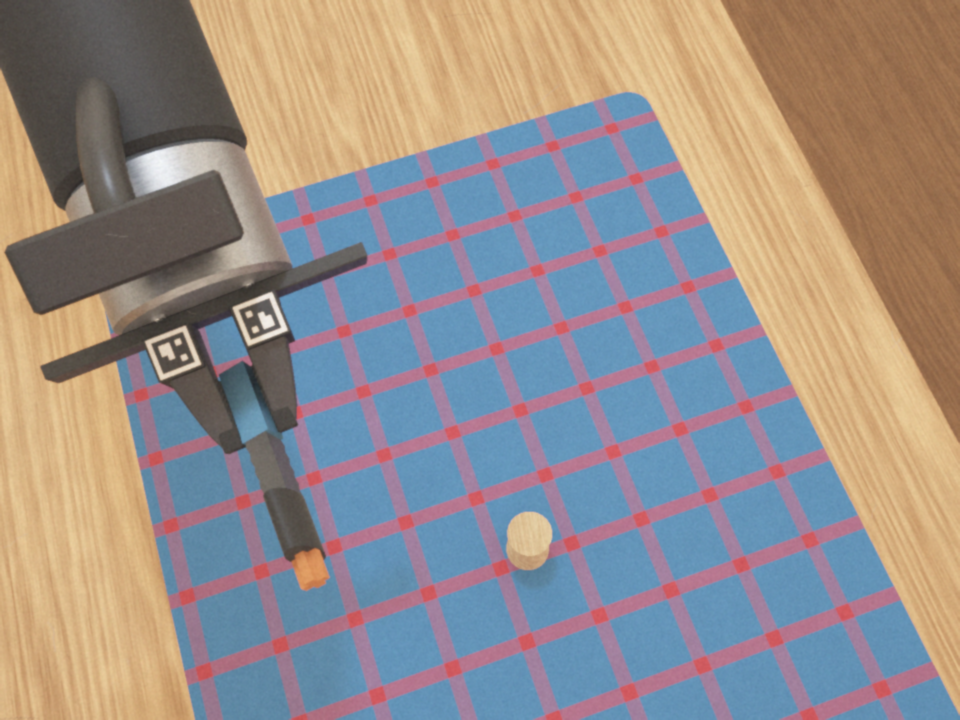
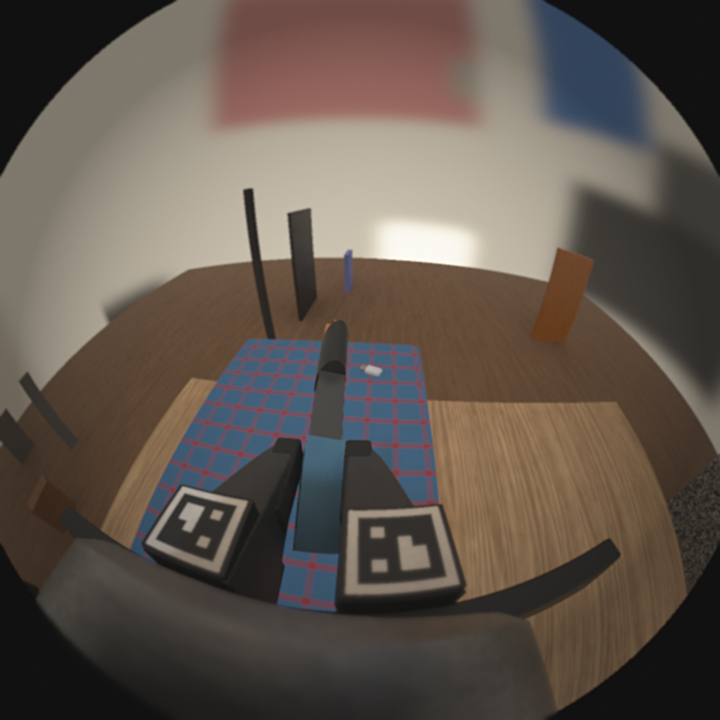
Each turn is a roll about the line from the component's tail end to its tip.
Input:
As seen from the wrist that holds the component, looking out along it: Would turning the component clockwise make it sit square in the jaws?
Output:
no
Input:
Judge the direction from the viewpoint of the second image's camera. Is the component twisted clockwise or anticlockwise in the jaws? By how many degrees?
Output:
clockwise, 16°
